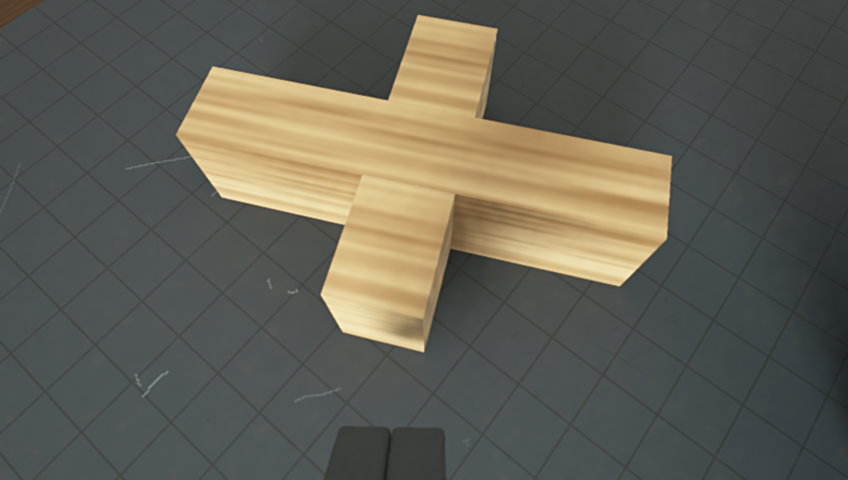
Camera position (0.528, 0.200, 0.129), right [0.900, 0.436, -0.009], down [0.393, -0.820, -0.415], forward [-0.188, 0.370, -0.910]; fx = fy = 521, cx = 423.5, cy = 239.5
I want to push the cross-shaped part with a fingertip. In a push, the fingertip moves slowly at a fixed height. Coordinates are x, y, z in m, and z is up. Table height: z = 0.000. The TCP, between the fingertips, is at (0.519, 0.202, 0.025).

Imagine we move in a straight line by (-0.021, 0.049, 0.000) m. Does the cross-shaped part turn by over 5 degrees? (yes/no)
no
